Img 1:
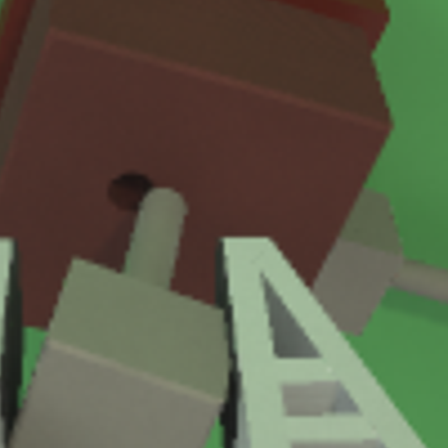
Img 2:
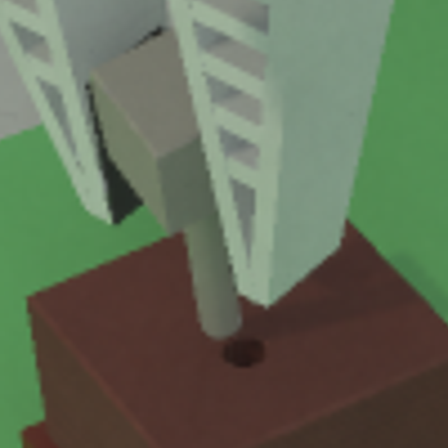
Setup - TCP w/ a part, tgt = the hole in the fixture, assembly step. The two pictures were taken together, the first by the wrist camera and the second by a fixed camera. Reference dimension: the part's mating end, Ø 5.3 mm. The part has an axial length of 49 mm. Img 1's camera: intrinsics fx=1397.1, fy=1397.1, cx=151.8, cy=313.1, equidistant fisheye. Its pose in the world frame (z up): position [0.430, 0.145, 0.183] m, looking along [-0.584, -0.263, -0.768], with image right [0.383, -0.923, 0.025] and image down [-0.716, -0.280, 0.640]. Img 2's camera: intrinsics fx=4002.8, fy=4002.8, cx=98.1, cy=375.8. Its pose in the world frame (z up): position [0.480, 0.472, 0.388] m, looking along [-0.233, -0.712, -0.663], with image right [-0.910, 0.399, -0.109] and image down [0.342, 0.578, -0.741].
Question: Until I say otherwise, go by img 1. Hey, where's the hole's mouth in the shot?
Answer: (132, 193)
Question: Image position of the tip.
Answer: (163, 207)
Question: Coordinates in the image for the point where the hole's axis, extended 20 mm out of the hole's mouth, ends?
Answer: (134, 296)
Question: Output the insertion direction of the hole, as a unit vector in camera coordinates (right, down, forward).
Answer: [-0.03, -0.64, 0.77]
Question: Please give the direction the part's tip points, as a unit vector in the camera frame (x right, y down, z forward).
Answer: [0.11, -0.50, 0.86]
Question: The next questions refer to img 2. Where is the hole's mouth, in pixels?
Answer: (245, 351)
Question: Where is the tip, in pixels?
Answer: (220, 321)
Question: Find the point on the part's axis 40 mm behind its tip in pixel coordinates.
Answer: (189, 127)
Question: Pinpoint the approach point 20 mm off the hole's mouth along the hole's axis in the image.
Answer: (231, 233)
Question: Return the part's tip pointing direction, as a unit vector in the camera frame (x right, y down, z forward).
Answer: [0.12, 0.58, 0.81]
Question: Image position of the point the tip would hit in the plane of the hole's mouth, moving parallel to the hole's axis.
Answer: (223, 340)
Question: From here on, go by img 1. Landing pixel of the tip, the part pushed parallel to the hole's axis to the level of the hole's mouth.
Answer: (162, 191)
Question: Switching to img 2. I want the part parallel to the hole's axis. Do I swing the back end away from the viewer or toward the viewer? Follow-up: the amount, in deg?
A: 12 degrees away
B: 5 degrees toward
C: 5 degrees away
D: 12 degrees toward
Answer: A
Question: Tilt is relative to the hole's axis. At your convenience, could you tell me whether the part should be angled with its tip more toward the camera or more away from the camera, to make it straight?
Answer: Toward
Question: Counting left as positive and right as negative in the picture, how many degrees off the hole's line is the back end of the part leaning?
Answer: 2°
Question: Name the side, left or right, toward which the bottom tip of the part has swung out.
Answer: right
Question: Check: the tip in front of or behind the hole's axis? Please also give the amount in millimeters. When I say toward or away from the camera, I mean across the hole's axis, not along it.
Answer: Behind, 3 mm
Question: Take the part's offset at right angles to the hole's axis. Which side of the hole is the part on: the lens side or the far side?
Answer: the far side
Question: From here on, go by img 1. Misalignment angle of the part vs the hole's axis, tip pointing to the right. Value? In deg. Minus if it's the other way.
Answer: +8
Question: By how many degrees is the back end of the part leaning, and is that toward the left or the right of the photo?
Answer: 8°, toward the left.
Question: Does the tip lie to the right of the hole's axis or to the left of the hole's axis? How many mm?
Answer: Right, 4 mm
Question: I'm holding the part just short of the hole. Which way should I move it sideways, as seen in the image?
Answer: Left.
